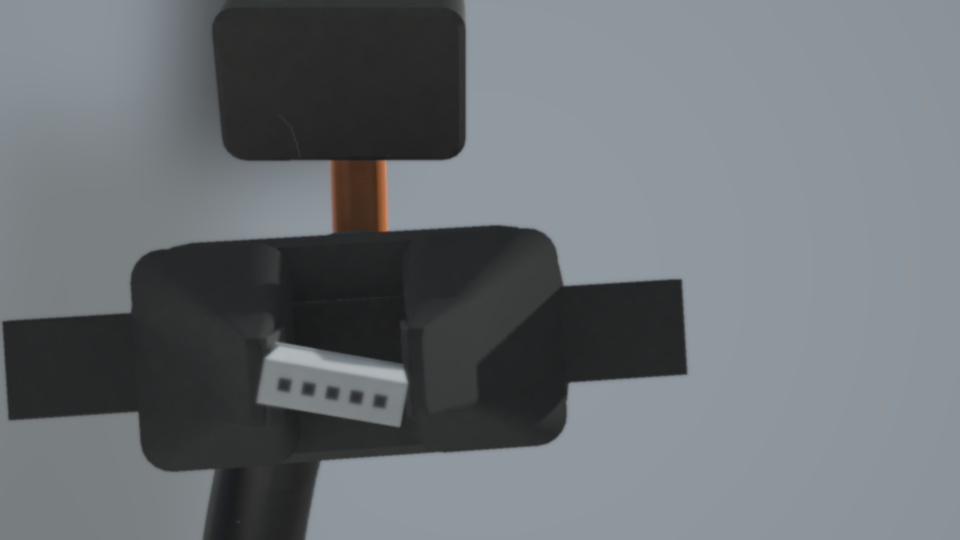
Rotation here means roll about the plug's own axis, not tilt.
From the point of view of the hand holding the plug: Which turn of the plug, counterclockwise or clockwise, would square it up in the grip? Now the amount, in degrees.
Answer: clockwise, 13.8°

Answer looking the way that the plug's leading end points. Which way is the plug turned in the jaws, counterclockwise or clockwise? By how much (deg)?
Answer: counterclockwise, 13.8°

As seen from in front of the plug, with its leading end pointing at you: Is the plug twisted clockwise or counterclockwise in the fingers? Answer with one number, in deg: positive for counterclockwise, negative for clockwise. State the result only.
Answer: -13.8

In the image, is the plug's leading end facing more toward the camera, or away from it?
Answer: toward

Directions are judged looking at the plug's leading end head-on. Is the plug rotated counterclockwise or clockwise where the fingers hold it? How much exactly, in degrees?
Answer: clockwise, 13.8°
